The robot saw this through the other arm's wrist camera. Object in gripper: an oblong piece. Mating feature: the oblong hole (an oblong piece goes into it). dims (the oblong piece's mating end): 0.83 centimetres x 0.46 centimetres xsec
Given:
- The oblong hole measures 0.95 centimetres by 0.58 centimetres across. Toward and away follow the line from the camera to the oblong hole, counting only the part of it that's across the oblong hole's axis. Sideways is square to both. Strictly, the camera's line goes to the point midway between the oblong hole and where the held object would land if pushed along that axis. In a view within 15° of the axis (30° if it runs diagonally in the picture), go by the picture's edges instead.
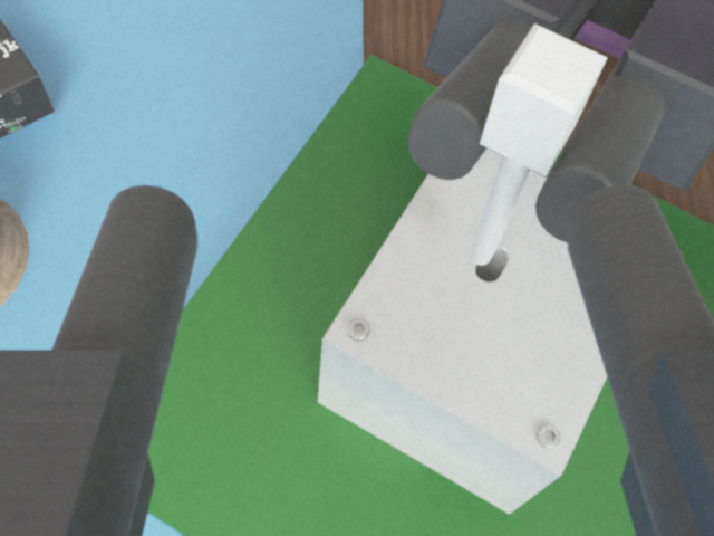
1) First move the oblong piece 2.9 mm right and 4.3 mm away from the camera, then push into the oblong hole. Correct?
Yes. It's already straight, so go ahead.
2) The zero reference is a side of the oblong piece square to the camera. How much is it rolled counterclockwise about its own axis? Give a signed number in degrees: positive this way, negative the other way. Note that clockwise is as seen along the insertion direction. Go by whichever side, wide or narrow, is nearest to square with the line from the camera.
-8
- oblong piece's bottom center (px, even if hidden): (483, 249)
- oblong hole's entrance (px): (492, 263)
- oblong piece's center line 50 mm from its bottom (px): (539, 105)
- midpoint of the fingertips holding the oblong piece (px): (507, 175)
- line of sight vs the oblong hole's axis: 29°
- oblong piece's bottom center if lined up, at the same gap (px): (503, 238)
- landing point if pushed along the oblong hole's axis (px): (473, 273)
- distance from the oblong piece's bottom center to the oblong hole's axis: 5.2 mm
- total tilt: 2°
